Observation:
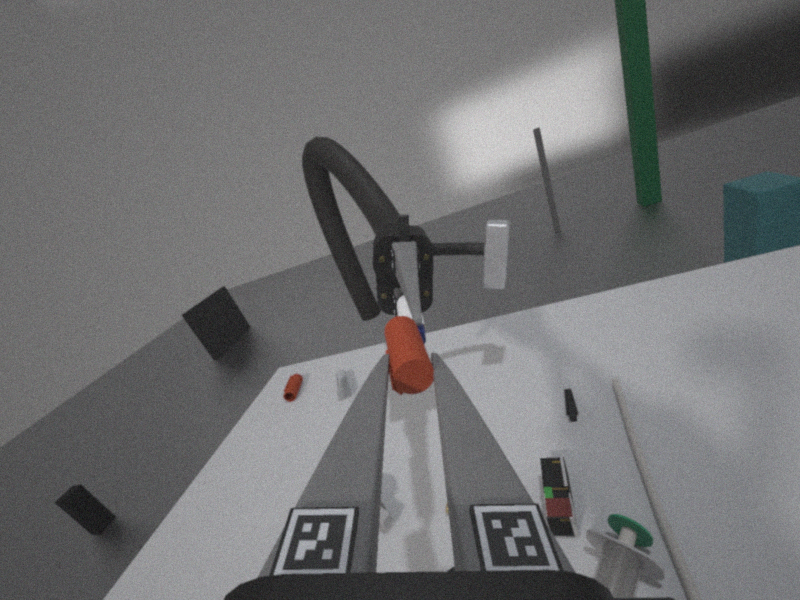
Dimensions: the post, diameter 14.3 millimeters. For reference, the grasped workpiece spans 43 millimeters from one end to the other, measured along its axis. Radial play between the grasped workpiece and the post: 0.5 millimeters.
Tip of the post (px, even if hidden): (416, 347)
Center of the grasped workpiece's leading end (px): (400, 330)
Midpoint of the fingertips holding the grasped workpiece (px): (410, 356)
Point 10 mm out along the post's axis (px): (418, 356)
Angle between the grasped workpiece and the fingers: 8 degrees
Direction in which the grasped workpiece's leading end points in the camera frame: [-0.15, -0.39, 0.91]
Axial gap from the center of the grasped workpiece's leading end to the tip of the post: 0.7 mm
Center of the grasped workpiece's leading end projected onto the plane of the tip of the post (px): (400, 329)
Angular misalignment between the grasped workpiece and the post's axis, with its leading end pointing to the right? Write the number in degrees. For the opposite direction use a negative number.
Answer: -4
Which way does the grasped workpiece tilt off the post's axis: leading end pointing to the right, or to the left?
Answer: Left
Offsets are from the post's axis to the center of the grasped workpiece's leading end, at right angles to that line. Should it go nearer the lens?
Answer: No
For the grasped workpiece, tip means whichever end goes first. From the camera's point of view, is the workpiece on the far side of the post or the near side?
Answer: The near side
